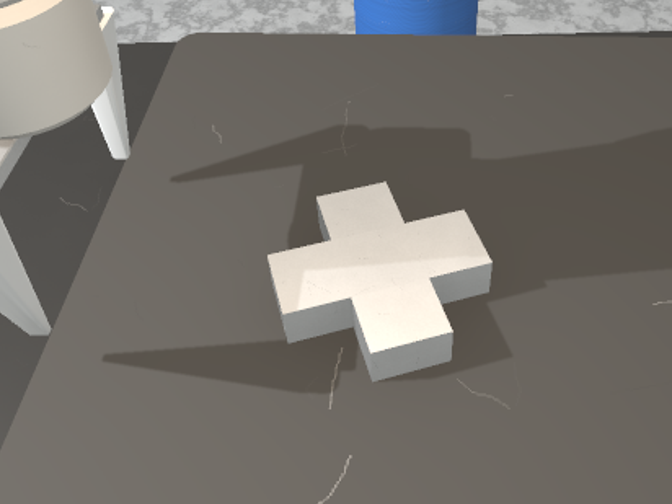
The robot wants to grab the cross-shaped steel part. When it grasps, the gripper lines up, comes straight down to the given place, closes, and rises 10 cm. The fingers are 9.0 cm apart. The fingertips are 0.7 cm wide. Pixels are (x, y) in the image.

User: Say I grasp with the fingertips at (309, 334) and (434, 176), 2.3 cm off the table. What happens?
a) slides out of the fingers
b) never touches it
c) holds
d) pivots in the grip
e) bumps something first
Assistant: b
